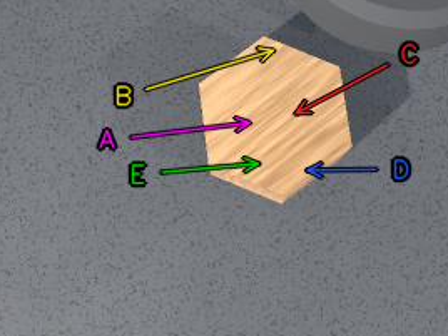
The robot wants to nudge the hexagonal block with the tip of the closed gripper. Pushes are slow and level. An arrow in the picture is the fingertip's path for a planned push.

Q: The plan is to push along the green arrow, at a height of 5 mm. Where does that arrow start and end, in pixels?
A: From [161, 172] to [257, 163]

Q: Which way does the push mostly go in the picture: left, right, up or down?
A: right

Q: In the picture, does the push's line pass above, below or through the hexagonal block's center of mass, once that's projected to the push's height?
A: Below it

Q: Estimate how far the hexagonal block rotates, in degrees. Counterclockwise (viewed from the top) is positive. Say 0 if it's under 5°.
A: 22
